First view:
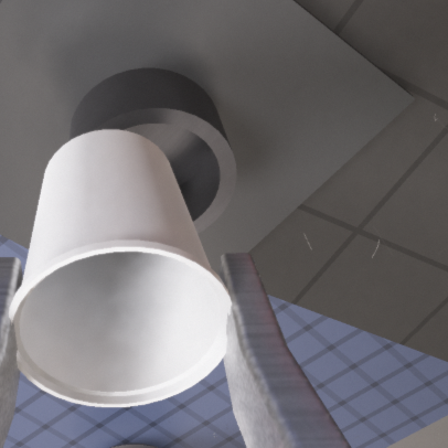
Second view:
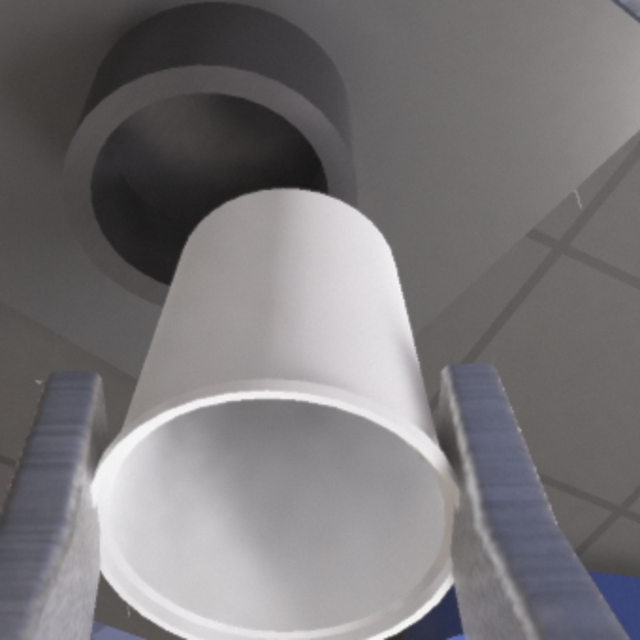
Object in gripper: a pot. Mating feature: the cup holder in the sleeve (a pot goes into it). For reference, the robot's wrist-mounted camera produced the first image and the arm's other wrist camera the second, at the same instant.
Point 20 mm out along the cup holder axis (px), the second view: (200,269)
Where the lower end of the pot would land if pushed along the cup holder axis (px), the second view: (287,238)
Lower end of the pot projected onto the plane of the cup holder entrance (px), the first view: (107,160)
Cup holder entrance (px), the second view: (209,198)
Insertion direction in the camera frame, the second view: [0.03, -0.49, 0.87]

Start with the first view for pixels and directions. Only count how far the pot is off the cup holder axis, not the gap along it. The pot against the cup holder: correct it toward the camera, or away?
away

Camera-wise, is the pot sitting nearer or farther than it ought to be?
nearer
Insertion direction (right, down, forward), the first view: [-0.04, -0.49, 0.87]
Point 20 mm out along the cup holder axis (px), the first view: (159,225)
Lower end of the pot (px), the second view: (287,280)
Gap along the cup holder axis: 0.0118 m

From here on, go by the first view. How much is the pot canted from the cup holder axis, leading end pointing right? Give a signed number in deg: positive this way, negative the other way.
-1.1
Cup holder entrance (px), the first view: (152,182)
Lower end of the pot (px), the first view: (108,184)
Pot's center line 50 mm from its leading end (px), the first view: (121,329)
